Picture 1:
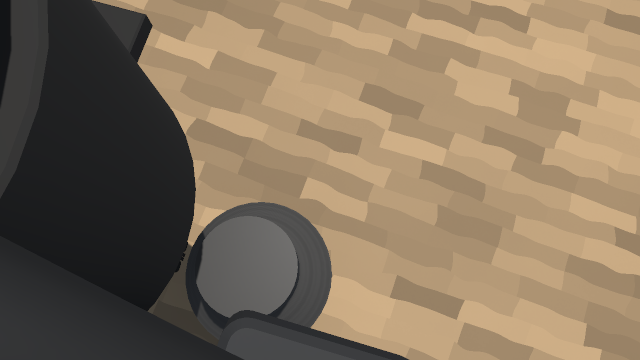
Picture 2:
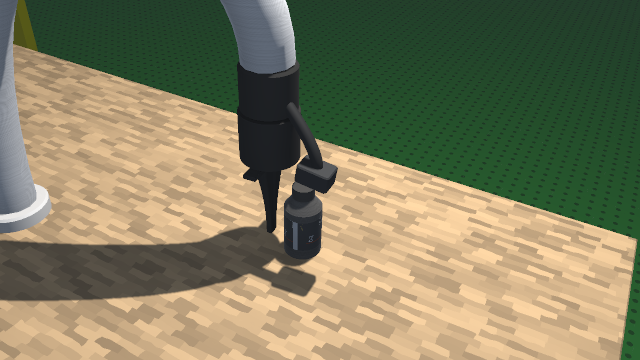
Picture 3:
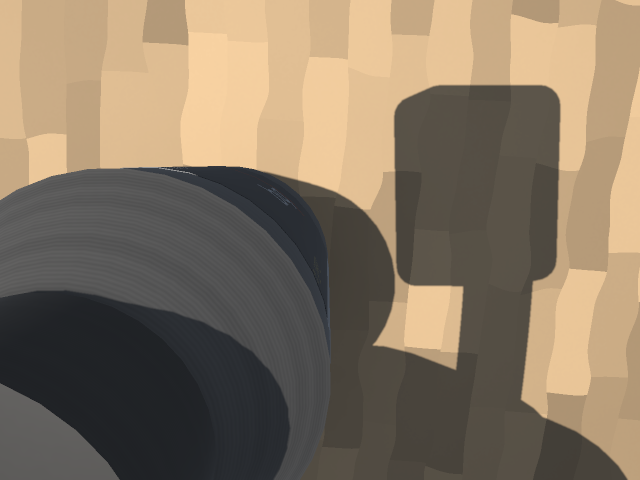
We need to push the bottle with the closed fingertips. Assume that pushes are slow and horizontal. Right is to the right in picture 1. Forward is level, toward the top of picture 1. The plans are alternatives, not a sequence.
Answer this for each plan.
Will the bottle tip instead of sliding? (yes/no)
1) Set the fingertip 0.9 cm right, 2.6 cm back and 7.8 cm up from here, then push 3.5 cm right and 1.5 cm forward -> yes
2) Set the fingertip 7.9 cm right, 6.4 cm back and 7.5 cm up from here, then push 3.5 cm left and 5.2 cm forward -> yes
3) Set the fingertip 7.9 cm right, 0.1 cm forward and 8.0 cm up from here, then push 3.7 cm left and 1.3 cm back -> yes
